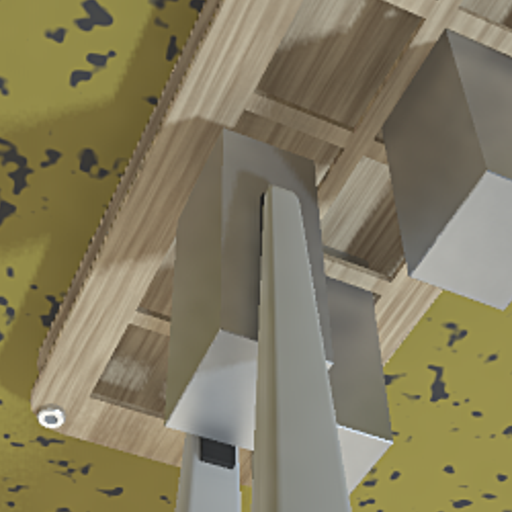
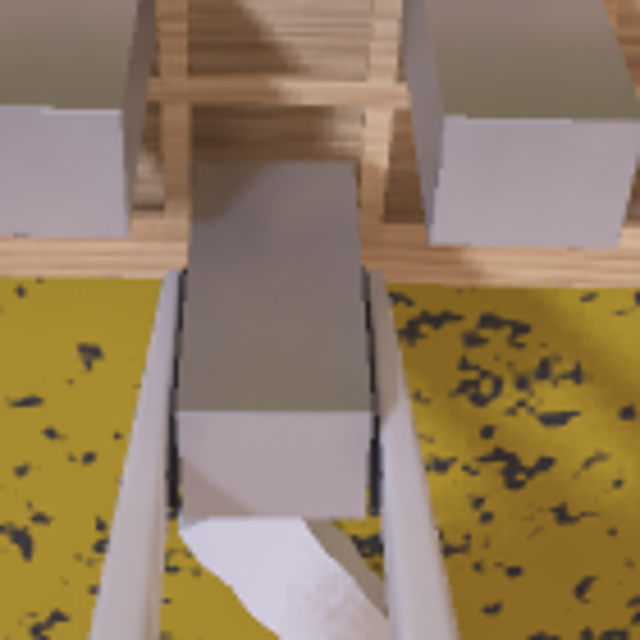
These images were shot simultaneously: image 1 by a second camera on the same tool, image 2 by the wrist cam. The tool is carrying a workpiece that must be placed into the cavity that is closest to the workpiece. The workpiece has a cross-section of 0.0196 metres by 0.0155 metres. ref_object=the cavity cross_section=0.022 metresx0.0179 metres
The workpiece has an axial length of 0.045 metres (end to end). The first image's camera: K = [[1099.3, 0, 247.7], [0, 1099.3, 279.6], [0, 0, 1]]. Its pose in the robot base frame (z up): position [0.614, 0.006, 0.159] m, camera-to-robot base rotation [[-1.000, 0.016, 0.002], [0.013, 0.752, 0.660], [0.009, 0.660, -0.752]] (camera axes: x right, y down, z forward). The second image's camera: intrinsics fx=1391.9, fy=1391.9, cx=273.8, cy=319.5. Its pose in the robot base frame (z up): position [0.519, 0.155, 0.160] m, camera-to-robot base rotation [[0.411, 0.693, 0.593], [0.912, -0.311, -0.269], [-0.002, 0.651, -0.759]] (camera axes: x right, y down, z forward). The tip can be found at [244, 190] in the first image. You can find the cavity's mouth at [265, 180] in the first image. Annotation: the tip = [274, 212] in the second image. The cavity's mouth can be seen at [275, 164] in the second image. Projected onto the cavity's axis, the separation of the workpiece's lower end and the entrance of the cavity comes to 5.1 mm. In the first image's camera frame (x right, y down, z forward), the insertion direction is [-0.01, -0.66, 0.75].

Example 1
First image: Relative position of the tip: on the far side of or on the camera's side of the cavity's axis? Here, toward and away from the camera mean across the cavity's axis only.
Camera's side
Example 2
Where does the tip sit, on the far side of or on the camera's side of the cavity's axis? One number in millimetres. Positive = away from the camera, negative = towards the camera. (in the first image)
-1.7
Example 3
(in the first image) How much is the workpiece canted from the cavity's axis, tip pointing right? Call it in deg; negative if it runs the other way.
0
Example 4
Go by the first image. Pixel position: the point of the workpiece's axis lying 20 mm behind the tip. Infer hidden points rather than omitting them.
[245, 272]
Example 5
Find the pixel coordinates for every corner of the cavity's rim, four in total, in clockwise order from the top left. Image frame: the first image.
[244, 109], [345, 148], [284, 244], [189, 210]
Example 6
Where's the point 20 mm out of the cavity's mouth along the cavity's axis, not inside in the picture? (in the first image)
[268, 258]
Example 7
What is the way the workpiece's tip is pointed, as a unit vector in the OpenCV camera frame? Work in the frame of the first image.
[-0.01, -0.66, 0.75]
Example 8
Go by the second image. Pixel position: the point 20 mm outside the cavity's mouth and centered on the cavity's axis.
[275, 261]
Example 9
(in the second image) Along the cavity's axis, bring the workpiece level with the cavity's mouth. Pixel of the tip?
[274, 189]
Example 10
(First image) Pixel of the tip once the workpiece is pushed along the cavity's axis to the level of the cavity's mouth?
[244, 172]
